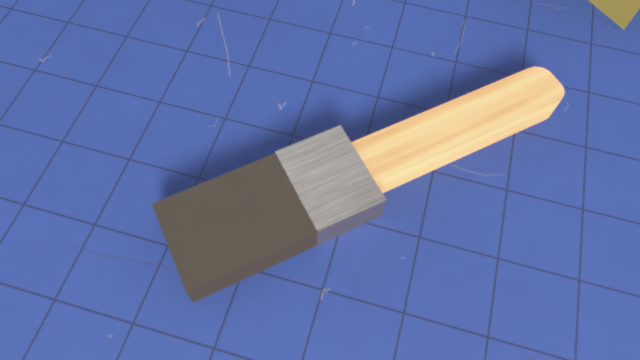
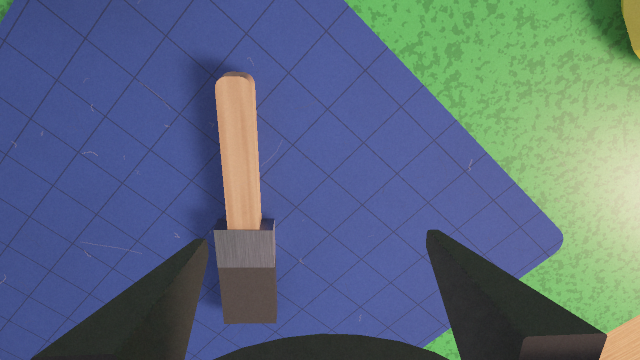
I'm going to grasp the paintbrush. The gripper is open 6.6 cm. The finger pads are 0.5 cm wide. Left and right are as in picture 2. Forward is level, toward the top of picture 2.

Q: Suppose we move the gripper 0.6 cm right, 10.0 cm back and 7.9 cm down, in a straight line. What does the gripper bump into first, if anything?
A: Nothing

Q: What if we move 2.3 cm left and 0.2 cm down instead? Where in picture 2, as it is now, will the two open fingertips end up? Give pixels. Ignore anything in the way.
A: [132, 244] and [350, 235]

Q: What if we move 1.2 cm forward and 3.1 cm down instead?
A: [223, 168] and [407, 161]

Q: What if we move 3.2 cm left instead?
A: [98, 247] and [319, 239]

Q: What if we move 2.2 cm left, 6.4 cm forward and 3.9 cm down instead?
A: [143, 11] and [349, 4]

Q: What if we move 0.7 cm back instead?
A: [210, 265] and [423, 256]

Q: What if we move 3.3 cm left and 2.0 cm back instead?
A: [111, 299] and [318, 290]

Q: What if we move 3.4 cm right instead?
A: [320, 244] and [536, 235]

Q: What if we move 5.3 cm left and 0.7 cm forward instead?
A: [20, 229] and [248, 220]
